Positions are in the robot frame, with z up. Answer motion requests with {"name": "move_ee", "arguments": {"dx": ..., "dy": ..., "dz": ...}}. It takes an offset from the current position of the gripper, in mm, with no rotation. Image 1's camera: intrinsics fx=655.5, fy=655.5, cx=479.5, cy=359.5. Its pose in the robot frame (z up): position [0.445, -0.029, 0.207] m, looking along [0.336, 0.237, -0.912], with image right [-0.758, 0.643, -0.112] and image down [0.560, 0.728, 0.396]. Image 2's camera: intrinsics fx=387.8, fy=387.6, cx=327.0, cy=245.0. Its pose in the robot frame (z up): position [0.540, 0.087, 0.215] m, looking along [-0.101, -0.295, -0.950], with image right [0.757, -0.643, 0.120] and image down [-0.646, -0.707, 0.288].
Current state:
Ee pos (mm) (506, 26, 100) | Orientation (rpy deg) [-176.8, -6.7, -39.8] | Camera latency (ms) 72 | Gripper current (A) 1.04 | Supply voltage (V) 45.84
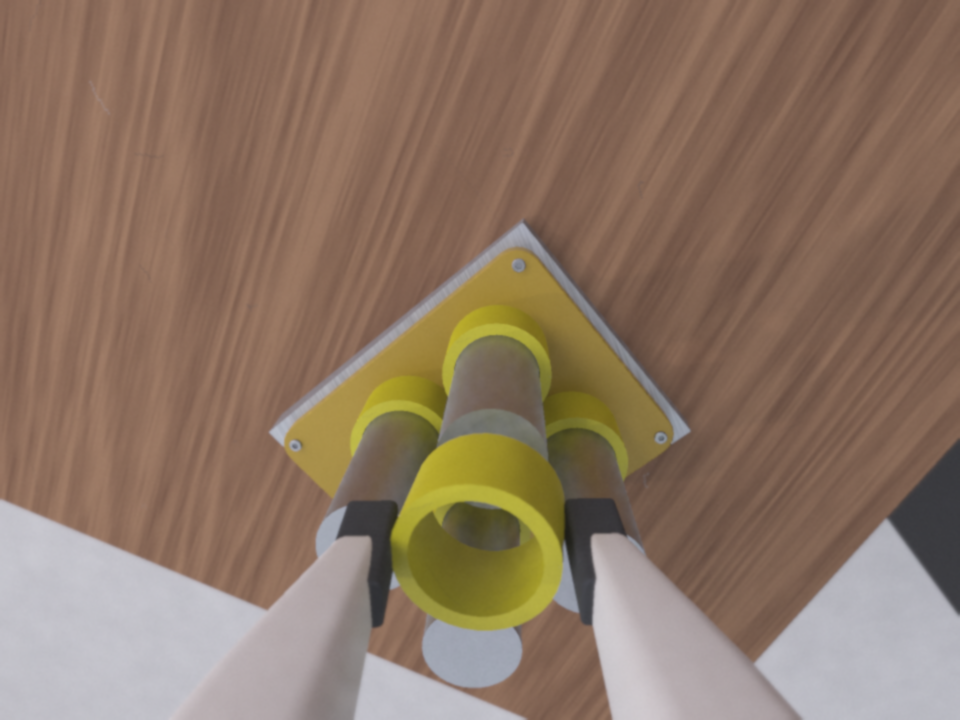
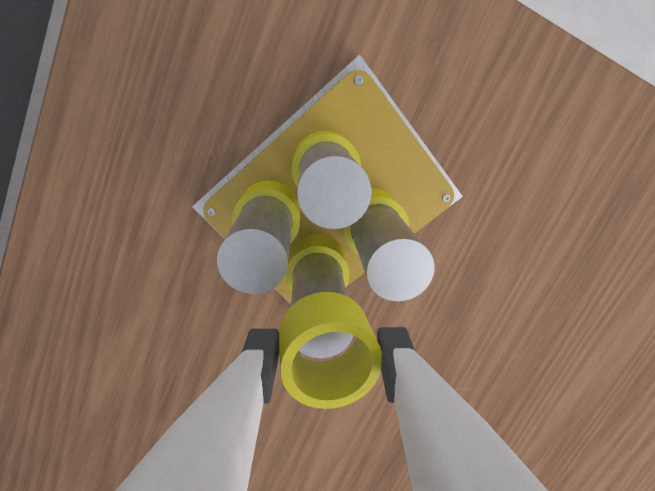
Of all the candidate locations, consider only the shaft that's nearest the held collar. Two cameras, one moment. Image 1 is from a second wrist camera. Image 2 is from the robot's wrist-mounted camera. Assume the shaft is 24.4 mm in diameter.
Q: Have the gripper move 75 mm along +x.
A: {"name": "move_ee", "arguments": {"dx": 75, "dy": 0, "dz": 0}}
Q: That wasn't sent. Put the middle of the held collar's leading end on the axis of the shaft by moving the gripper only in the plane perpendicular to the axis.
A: {"name": "move_ee", "arguments": {"dx": -3, "dy": -4, "dz": 0}}
